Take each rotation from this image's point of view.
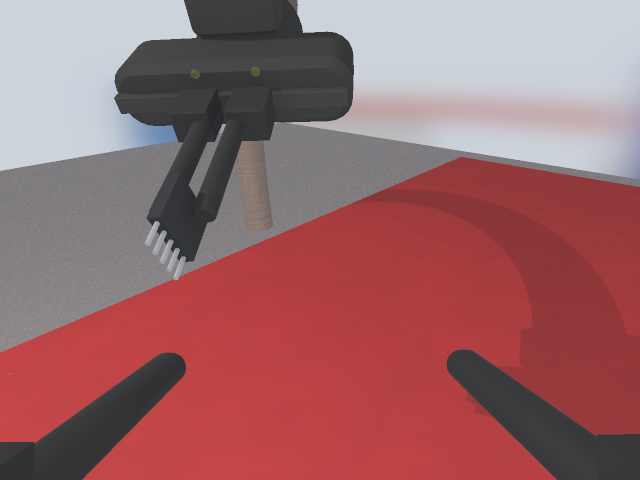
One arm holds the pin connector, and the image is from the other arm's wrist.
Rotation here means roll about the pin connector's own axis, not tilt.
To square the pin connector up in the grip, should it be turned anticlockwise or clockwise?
Clockwise
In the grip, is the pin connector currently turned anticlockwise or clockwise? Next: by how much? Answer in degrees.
11° anticlockwise
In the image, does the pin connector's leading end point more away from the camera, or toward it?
Toward
